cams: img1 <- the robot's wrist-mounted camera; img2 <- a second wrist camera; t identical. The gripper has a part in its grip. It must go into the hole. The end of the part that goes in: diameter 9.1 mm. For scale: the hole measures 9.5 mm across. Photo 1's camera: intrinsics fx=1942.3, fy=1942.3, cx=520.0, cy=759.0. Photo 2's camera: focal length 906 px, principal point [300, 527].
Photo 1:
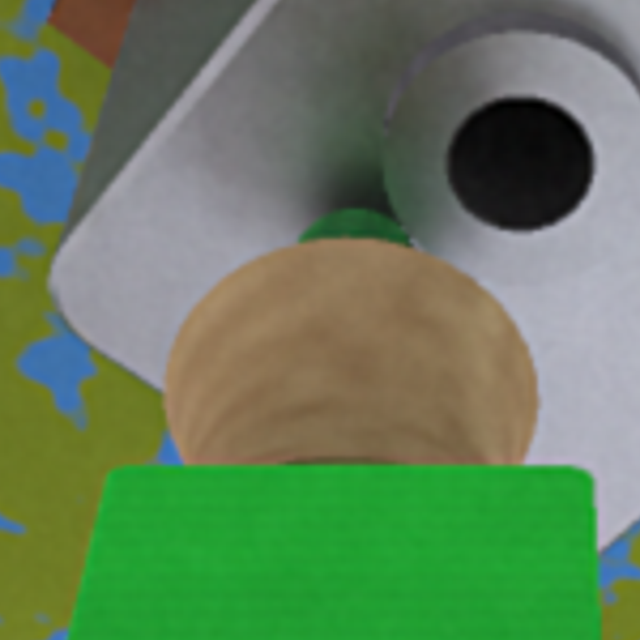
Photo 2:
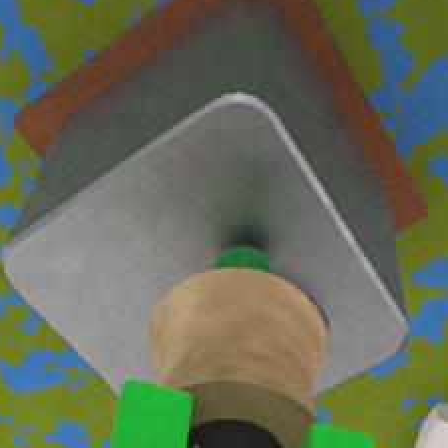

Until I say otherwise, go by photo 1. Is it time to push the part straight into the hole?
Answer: No. Tilt the part's rear end 3° left, pivoting on its tip. Shift the part 11 mm right and 8 mm towards the camera. Then slide it straight in.
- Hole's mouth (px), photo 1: [520, 165]
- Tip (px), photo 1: [356, 263]
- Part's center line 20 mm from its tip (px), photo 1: [352, 424]
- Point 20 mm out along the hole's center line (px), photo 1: [520, 327]
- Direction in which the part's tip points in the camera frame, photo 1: [-0.05, -0.70, 0.71]
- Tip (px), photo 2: [243, 271]
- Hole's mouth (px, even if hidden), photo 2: [270, 345]
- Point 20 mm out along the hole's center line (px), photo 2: [267, 424]
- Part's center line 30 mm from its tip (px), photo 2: [234, 403]
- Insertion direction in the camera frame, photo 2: [0.00, -0.71, 0.70]
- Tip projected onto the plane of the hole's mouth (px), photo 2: [243, 270]
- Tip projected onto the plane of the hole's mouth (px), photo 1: [356, 260]
